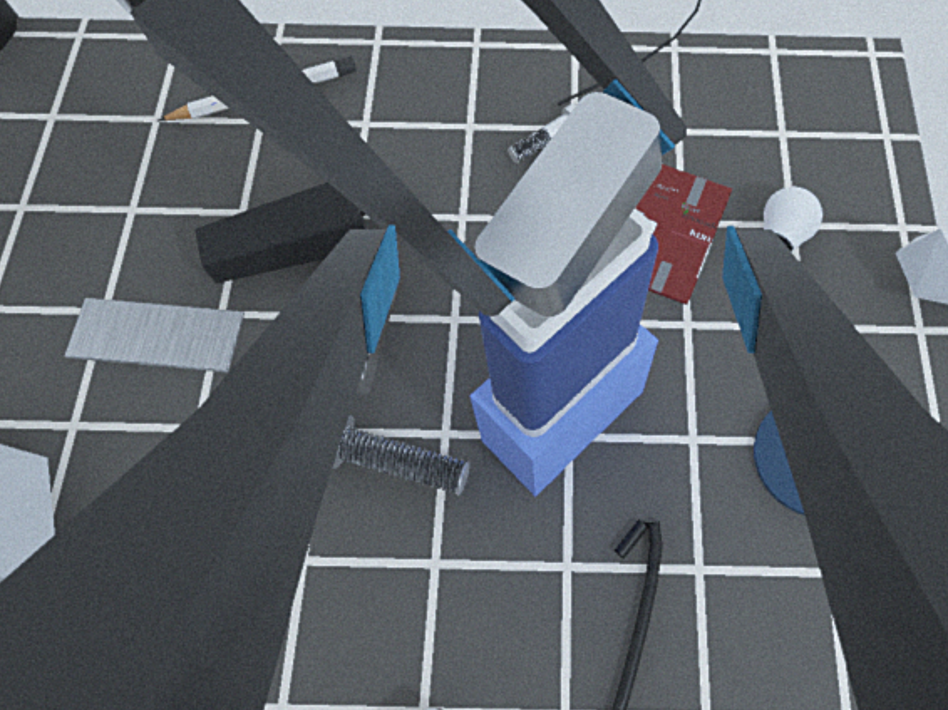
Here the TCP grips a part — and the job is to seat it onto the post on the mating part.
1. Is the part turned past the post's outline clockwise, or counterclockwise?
counterclockwise
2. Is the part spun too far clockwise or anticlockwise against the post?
anticlockwise
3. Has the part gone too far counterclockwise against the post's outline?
Yes
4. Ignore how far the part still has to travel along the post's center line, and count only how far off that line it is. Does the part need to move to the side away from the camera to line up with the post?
No
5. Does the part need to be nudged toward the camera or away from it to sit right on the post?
Toward it
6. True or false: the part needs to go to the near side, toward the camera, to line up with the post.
True
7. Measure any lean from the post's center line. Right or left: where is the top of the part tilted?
left
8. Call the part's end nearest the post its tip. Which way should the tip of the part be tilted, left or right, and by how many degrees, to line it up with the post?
Left, 8.5 degrees
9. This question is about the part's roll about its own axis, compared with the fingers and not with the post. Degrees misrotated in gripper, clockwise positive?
-11.8°
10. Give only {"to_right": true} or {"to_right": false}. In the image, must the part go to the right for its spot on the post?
{"to_right": false}
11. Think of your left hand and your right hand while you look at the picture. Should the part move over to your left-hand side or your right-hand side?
It should move over to the left-hand side.
